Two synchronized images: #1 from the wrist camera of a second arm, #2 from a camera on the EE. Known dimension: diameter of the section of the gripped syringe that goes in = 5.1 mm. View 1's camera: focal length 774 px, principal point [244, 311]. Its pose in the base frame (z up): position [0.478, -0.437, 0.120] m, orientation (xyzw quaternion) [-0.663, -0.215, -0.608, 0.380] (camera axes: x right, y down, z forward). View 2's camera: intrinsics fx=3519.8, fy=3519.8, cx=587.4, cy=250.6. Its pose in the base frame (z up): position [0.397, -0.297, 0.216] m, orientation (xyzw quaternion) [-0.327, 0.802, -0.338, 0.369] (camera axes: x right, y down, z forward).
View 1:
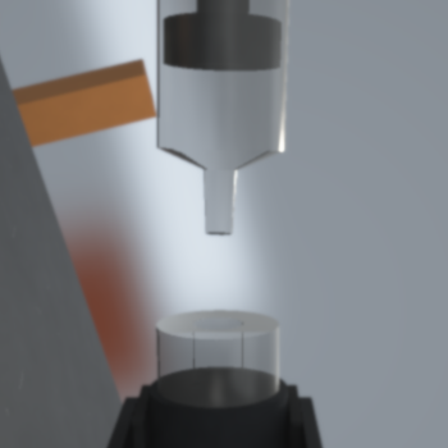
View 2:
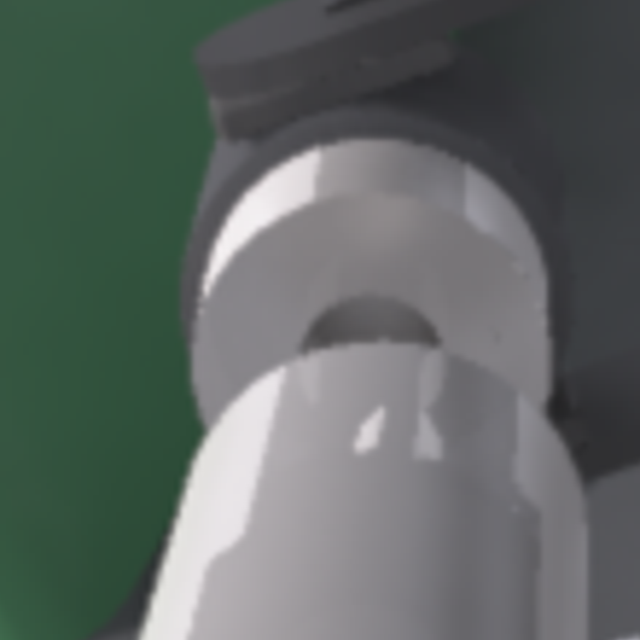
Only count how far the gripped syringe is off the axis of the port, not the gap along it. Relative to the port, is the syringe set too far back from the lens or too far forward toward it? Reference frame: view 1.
Too far forward toward the lens, 2.0 mm.

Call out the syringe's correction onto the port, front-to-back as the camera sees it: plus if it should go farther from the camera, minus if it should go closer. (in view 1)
+2.0 mm

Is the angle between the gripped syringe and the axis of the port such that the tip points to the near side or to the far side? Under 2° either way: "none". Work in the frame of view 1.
none

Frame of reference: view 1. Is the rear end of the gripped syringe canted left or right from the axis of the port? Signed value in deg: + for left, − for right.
-1

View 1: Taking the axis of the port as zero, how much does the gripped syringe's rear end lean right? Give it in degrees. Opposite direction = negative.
1
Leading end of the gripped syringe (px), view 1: [218, 233]
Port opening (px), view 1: [217, 323]
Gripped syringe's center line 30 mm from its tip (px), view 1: [222, 27]
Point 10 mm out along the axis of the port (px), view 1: [217, 261]
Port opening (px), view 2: [371, 364]
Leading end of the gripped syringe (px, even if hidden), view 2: [398, 443]
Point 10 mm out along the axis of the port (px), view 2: [365, 428]
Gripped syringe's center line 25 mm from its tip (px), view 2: [370, 635]
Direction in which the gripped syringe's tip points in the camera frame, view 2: [0.00, -0.28, 0.96]
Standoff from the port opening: 14.7 mm
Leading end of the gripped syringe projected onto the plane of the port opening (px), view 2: [404, 348]
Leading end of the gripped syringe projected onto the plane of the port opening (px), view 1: [219, 326]

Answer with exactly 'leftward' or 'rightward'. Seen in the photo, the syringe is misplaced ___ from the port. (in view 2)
rightward
